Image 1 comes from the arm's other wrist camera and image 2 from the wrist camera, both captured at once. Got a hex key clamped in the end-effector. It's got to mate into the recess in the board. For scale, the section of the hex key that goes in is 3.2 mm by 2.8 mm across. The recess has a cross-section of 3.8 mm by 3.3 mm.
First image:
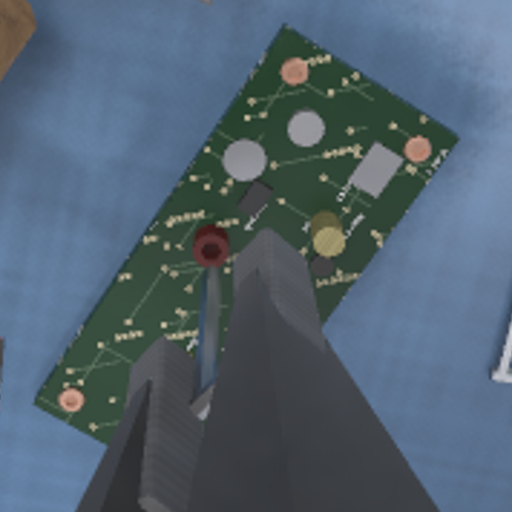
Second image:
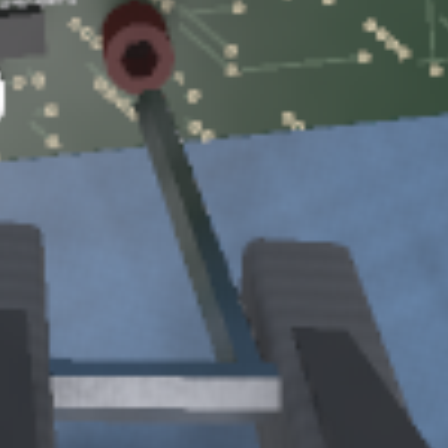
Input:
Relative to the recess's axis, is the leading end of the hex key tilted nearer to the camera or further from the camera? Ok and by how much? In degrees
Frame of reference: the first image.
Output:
3° nearer
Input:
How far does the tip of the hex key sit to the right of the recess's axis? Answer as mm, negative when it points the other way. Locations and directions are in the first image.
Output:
0.2
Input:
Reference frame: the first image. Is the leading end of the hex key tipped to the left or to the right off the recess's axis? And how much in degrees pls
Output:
1° right
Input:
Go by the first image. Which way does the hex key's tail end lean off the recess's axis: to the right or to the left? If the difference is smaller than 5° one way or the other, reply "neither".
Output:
neither
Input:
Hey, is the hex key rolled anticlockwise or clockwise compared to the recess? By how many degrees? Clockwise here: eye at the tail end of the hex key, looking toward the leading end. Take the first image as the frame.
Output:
Can't tell exactly from this view: probably between 17° clockwise and 13° anticlockwise. A closer look or another angle would help.
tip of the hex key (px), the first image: (211, 272)
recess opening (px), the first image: (211, 251)
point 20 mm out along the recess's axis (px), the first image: (210, 302)
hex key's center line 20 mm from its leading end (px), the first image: (208, 334)
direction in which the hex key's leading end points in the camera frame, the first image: [0.01, -0.31, 0.95]
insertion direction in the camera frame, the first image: [-0.01, -0.26, 0.97]
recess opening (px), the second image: (139, 59)
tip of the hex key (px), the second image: (150, 105)
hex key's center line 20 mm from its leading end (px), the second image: (196, 236)
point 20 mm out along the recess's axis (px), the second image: (167, 178)
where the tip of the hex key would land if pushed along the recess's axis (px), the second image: (139, 57)
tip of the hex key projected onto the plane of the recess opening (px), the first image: (212, 252)
